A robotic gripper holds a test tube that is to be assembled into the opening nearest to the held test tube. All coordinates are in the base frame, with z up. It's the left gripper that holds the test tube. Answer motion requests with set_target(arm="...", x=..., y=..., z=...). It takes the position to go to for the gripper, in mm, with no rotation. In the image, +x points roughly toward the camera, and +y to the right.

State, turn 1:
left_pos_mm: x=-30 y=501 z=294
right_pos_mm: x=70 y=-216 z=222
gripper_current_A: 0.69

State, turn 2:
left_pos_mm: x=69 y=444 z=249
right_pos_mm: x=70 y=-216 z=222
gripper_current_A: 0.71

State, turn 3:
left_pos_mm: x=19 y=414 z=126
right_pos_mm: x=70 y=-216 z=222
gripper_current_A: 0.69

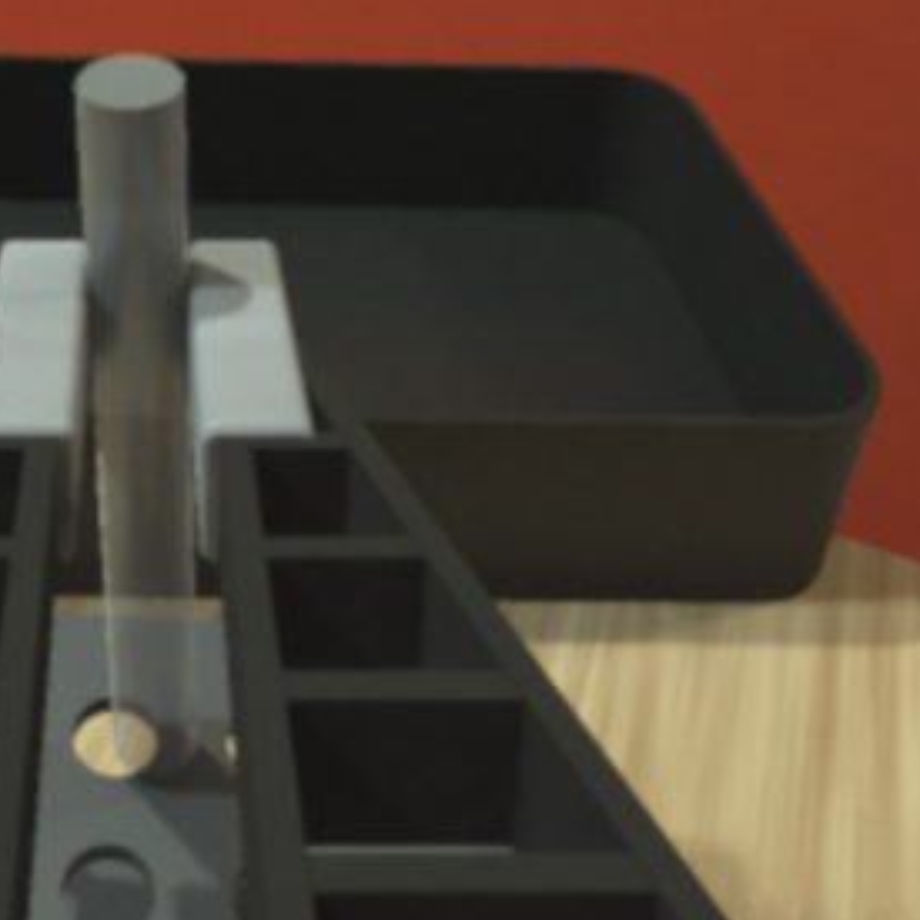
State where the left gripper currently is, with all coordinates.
x=19 y=414 z=126
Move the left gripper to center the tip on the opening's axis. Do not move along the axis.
set_target(arm="left", x=16, y=408, z=126)
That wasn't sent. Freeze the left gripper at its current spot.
set_target(arm="left", x=19, y=414, z=126)
